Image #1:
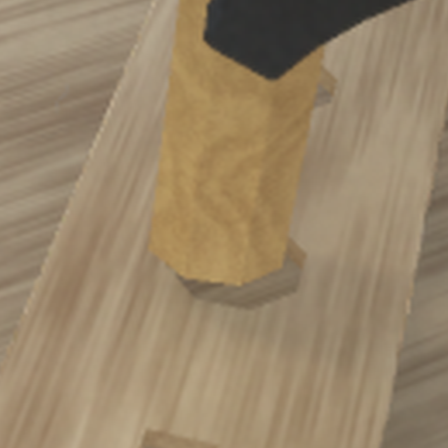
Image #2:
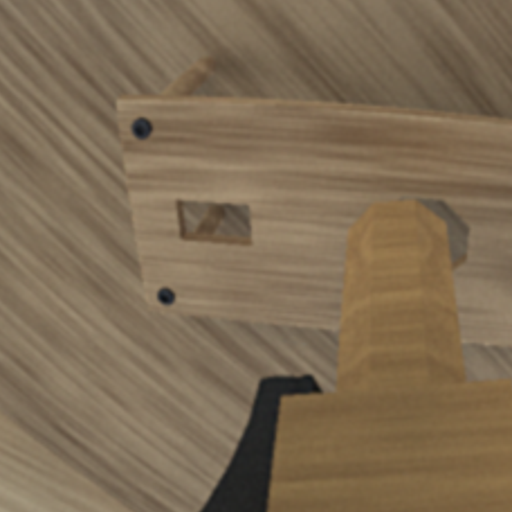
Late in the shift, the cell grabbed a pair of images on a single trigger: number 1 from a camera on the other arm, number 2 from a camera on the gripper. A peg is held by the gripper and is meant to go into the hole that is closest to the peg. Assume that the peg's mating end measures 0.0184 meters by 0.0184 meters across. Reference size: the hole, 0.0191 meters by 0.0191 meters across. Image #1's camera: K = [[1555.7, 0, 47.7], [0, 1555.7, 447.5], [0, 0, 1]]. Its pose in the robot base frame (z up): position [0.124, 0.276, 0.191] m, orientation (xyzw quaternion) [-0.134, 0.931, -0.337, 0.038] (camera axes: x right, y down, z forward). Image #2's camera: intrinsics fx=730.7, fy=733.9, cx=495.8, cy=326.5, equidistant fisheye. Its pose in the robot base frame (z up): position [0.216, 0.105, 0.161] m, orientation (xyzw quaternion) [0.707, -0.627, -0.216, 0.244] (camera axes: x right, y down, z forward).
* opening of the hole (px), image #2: (420, 240)
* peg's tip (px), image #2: (398, 243)
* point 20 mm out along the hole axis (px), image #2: (410, 300)
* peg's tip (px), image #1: (217, 242)
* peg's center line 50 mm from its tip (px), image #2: (404, 441)
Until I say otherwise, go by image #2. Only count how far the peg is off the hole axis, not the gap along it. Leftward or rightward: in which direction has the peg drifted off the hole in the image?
Leftward
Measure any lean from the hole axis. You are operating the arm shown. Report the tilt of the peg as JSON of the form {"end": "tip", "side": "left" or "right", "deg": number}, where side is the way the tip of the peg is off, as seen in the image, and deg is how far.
{"end": "tip", "side": "left", "deg": 7}
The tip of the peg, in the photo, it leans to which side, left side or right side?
left
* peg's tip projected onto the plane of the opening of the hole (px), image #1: (212, 273)
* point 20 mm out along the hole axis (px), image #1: (252, 149)
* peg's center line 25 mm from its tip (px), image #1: (242, 82)
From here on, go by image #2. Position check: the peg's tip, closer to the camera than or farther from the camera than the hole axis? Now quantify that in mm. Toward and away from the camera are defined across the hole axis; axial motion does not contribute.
closer, 2.2 mm
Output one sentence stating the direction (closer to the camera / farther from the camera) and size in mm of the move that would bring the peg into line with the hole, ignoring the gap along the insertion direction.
Move it 2.2 mm farther from the camera.
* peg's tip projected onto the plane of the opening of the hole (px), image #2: (401, 227)
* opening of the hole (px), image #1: (236, 259)
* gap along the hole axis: 5.9 mm
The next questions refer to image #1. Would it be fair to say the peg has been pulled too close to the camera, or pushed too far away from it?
pulled
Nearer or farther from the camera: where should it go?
farther
